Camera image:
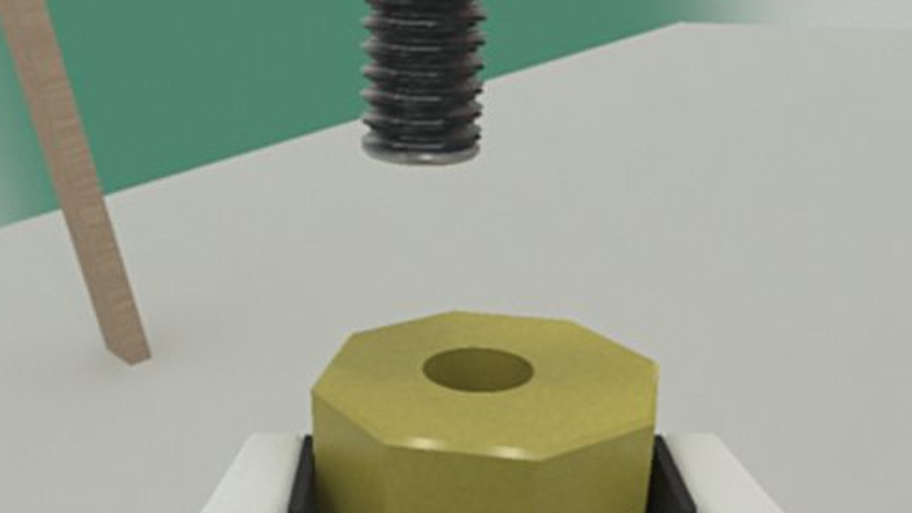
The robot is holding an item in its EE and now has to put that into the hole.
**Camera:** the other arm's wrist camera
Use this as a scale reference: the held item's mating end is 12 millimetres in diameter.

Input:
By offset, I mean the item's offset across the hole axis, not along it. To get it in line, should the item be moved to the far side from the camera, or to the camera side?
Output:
To the far side from the camera, 5.6 mm.
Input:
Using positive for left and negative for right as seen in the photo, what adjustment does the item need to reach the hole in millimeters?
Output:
-6.5 mm
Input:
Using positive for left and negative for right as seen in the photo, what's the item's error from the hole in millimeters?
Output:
+6.5 mm
